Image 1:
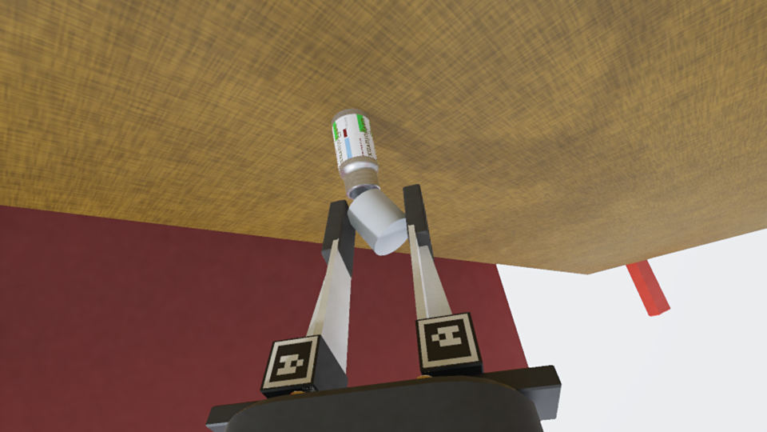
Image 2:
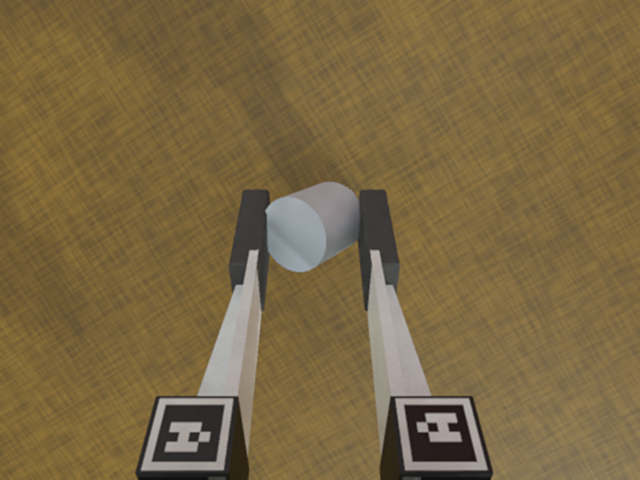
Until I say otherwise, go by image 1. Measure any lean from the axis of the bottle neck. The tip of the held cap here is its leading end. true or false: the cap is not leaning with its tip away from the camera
false
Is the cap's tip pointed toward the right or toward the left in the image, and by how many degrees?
Toward the left, 27°
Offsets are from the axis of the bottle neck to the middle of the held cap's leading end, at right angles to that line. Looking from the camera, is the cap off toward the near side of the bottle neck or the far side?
Far side
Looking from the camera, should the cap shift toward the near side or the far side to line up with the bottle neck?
Near side
